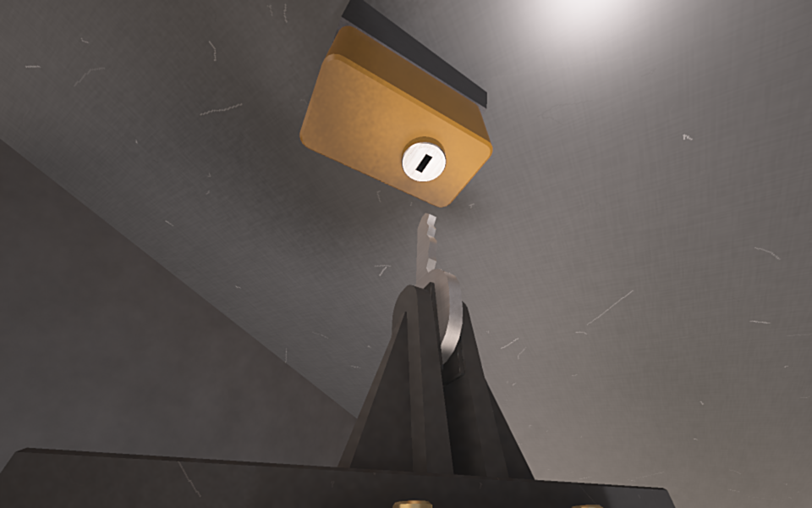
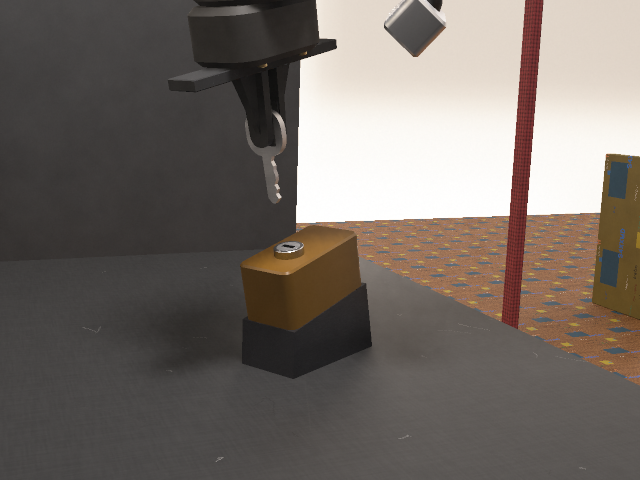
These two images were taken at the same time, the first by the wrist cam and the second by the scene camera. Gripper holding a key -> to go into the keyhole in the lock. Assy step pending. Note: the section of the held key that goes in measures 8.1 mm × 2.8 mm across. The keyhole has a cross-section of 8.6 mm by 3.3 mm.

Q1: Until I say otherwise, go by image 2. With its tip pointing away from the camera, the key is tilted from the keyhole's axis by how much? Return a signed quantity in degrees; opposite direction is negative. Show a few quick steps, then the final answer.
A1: If it were straight, the key would be seen about 73° from end-on
It's seen about 75° from end-on
Its back end leans 75 - 73 = 2° away from the camera, so its tip points toward the camera
So: -2
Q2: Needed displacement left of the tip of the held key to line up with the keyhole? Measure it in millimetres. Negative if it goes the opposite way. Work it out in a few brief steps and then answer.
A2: Tip at (275, 202), keyhole at (288, 246)
Gap along the axis ≈ 27.7 mm
Pushed straight in, it lands at (281, 246)
Its miss has a component of 6.8 px left
Scale that way ≈ 1.69 px/mm
Offset = 6.8 / 1.69 = 4.0 mm
So: -4.0
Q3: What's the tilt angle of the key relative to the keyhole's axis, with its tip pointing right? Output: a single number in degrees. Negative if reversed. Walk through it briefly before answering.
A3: Tip at (275, 202)
30 mm back along its center line: (268, 152)
If it were straight, that would be at (269, 152)
The difference has a component of 0.8 px left
At about 1.76 px/mm, that's 0.8 / 1.76 = 0.5 mm
Its back end leans asin(0.5 / 30) = 1° that way, so its tip points right
So: 1
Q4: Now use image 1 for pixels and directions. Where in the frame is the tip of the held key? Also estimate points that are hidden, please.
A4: (426, 216)
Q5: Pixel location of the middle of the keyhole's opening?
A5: (423, 163)
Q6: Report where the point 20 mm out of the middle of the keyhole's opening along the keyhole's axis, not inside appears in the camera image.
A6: (425, 194)
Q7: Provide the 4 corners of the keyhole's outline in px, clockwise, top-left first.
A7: (426, 153), (433, 157), (421, 173), (415, 169)
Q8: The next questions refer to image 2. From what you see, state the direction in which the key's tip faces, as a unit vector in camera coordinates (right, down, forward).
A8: [0.12, 0.94, 0.31]
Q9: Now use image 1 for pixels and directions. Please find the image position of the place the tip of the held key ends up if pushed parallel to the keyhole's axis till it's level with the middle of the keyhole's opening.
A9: (424, 172)
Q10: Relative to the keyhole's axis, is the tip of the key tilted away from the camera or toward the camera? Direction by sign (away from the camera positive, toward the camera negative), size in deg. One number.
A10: -1
